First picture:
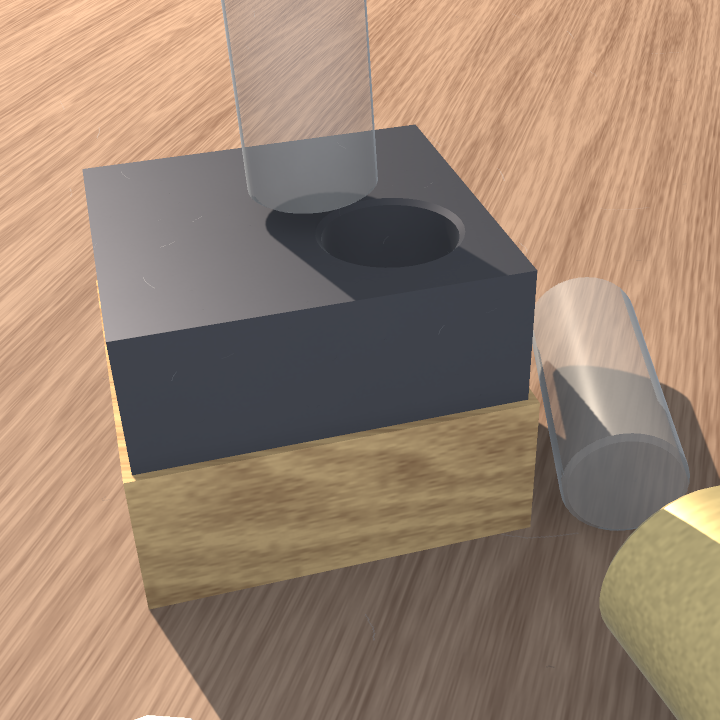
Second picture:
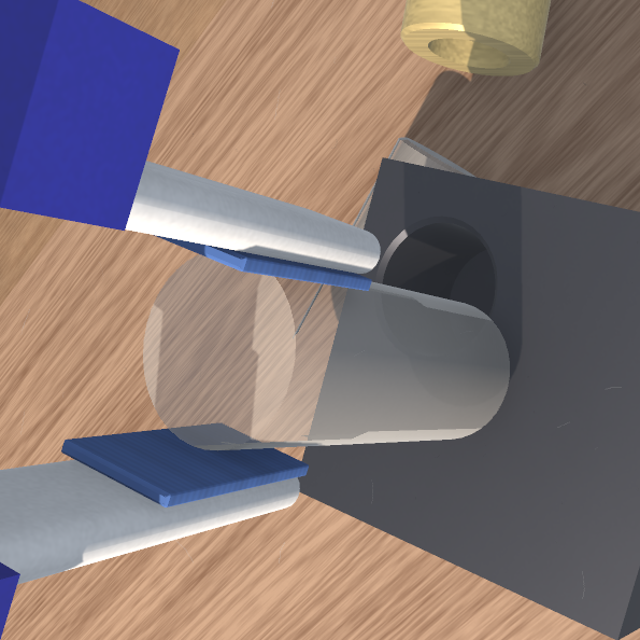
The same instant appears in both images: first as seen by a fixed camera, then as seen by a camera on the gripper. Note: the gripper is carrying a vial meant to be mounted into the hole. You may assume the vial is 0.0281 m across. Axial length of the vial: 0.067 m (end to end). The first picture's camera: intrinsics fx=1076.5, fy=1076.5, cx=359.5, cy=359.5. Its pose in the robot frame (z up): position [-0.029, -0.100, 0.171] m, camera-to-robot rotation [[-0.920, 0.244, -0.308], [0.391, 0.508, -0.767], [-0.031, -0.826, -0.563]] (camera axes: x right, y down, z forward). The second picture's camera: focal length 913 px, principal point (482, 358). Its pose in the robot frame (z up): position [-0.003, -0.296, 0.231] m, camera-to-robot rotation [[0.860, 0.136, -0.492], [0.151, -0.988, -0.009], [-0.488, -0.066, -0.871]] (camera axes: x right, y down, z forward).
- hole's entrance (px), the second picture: (433, 288)
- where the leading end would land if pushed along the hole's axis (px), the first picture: (314, 209)
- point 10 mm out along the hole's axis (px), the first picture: (389, 186)
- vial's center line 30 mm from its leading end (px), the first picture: (299, 49)
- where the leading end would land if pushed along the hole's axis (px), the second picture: (463, 371)
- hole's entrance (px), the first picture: (390, 230)
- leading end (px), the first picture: (313, 186)
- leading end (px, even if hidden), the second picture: (450, 370)
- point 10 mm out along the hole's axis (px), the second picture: (407, 282)
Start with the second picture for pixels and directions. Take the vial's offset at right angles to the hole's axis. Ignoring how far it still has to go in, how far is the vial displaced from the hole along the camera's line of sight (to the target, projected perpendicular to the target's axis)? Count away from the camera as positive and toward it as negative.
-11.0 mm
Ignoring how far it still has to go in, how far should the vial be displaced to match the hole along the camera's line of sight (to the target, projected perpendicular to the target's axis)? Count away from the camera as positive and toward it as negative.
+11.0 mm
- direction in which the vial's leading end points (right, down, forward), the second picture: [0.46, 0.05, 0.89]
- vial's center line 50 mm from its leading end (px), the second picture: (294, 356)
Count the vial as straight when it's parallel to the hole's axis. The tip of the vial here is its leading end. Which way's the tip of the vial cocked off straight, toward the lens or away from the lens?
Away
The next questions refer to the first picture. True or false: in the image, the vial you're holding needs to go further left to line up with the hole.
False
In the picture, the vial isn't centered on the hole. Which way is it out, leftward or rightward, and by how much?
Leftward, 15.9 mm
